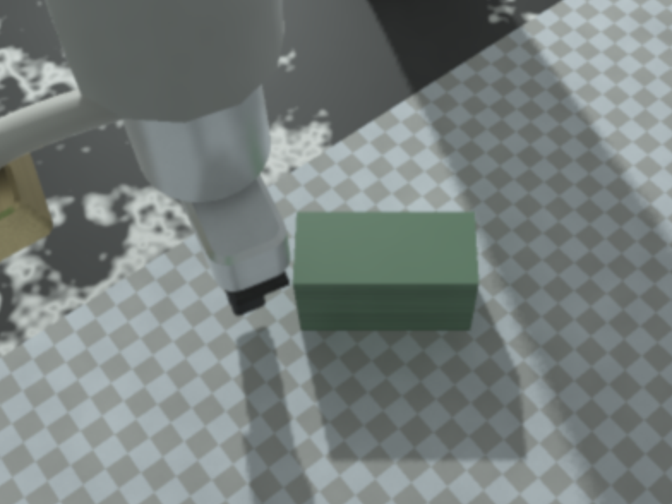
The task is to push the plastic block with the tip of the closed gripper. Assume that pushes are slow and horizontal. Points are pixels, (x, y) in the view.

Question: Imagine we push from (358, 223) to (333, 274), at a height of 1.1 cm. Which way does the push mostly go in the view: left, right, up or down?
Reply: down

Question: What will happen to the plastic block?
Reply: It slides, and turns counterclockwise by about 30° (seen from above).
